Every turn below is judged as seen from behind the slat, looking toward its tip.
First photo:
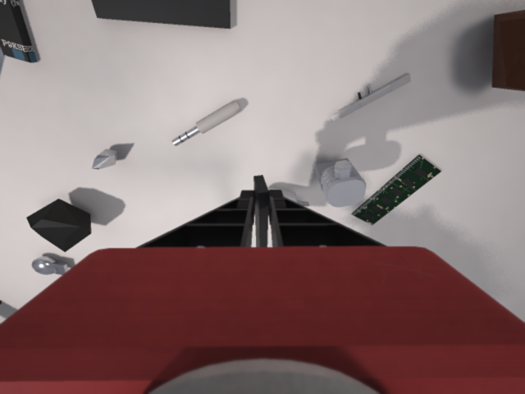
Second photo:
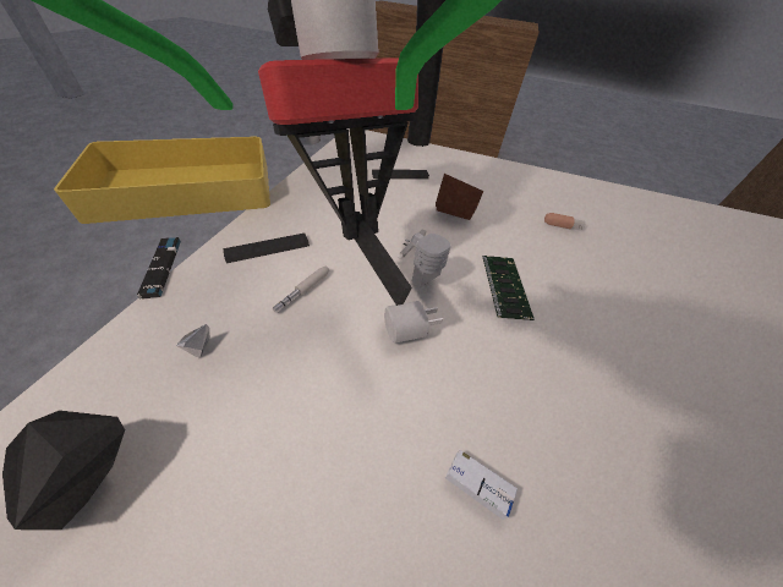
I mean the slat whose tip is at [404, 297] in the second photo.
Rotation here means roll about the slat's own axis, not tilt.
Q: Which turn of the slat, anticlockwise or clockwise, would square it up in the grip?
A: Clockwise

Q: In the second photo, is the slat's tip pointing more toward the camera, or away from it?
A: Toward
